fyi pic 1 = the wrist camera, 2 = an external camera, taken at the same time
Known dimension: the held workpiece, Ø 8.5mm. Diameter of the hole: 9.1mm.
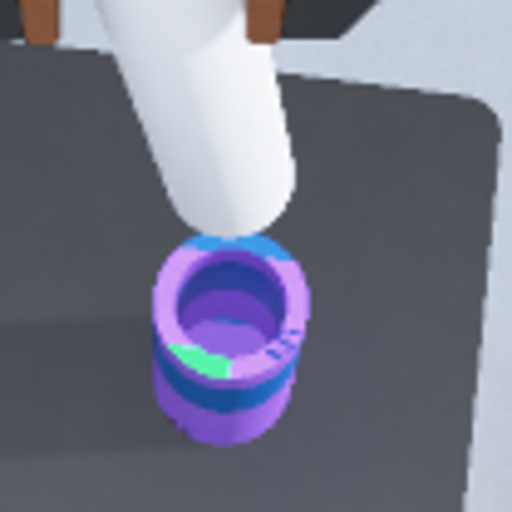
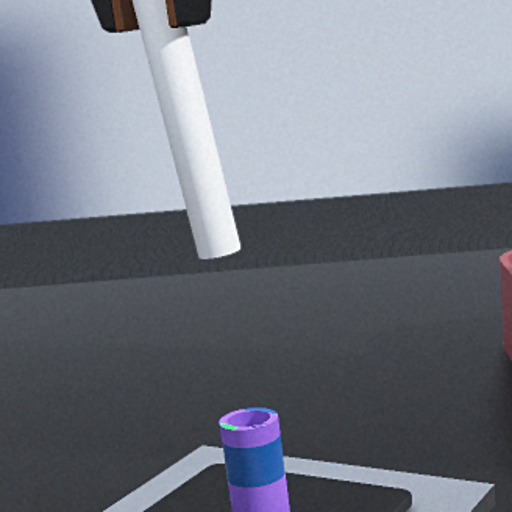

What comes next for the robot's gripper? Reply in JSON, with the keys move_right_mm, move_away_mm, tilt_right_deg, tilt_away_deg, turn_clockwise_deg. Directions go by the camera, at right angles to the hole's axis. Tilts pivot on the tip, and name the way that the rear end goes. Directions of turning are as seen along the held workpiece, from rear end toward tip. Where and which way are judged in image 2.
{"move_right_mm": 1.2, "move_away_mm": -0.1, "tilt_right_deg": 6, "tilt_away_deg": -1, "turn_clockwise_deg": 0}
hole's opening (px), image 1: (231, 303)
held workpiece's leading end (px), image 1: (229, 176)
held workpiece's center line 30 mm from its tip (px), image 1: (189, 36)
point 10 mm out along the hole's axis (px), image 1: (235, 270)
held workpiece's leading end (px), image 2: (219, 252)
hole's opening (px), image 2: (248, 418)
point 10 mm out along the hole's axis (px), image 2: (242, 373)
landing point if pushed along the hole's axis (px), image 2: (242, 419)
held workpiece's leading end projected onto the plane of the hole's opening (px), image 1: (217, 308)
